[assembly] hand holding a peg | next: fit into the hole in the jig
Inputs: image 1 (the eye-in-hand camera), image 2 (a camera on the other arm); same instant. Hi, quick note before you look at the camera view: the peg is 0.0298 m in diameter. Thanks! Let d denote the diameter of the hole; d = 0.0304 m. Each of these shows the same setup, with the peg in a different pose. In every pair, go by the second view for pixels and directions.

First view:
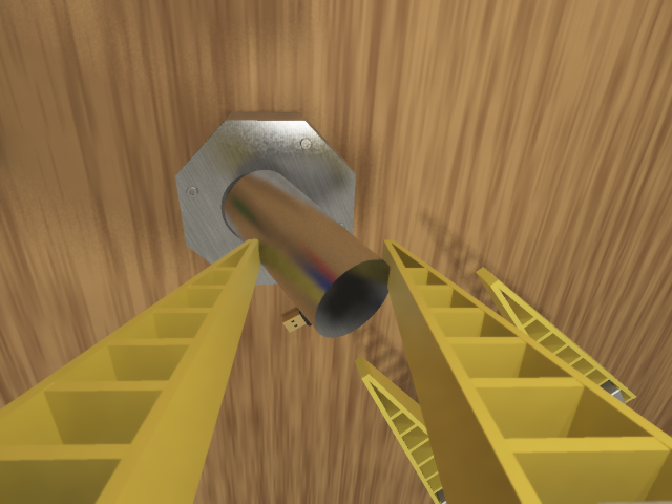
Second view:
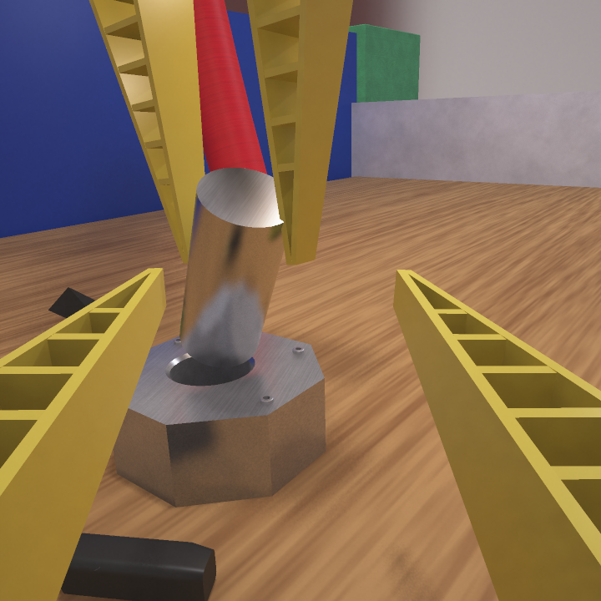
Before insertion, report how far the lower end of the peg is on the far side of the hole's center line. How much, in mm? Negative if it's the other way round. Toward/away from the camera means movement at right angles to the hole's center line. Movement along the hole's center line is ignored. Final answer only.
3.9
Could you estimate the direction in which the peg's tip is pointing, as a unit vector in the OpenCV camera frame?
[-0.23, 0.70, 0.68]

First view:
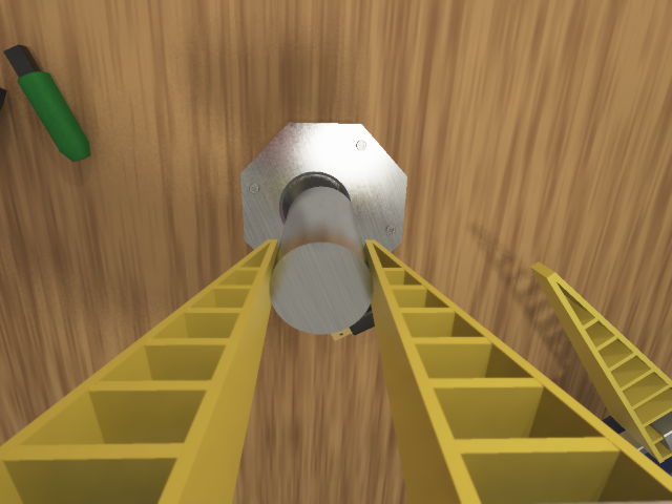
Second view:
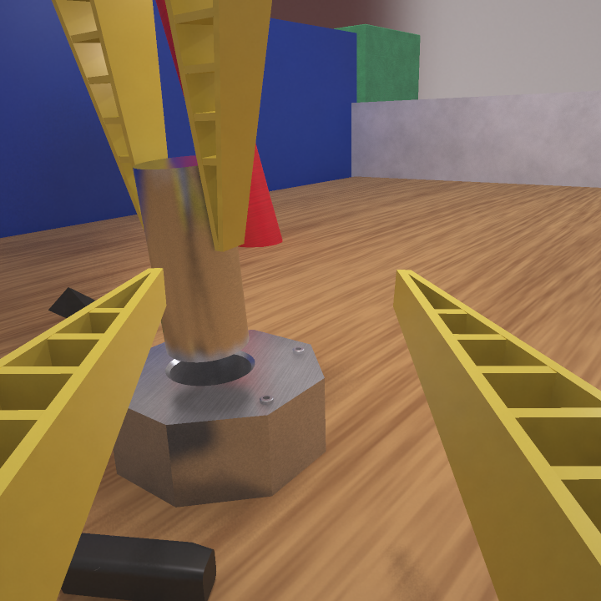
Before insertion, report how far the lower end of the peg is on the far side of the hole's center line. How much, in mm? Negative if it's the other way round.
-4.2
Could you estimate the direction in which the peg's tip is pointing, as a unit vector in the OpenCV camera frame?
[0.07, 0.93, 0.37]
